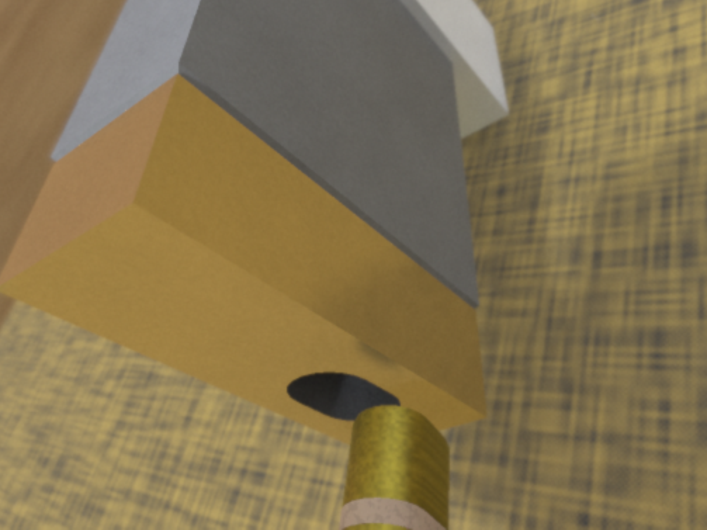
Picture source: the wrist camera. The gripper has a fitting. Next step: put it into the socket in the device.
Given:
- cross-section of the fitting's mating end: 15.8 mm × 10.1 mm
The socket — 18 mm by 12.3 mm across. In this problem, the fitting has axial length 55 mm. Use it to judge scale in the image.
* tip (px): [402, 433]
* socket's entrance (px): [344, 398]
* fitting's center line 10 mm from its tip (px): [397, 514]
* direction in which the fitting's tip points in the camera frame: [0.07, -0.69, 0.72]
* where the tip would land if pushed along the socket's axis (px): [401, 388]
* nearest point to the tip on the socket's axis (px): [343, 442]
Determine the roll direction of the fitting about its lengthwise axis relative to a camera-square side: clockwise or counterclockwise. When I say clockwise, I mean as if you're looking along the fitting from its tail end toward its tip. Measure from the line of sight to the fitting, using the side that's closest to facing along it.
counterclockwise
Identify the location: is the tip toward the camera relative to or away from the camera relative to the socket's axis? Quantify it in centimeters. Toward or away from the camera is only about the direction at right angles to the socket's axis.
toward, 0.3 cm
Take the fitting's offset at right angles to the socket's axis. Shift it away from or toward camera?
Away
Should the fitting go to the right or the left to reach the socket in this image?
The left
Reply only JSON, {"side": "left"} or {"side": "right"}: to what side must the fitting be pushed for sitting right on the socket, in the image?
{"side": "left"}
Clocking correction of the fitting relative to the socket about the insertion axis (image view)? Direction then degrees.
CCW 9 deg
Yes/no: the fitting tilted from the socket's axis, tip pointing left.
no
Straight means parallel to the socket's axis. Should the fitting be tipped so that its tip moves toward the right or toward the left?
Its tip should move toward the left.
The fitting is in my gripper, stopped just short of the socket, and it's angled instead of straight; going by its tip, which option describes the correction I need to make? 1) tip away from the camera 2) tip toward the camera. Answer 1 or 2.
2
